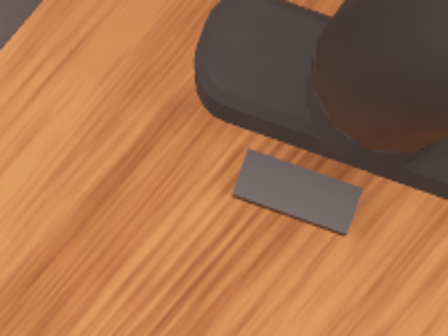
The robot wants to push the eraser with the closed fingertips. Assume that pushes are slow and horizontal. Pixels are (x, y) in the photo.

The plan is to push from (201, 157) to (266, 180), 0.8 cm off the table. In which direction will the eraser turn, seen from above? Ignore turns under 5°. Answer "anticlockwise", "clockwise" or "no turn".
no turn
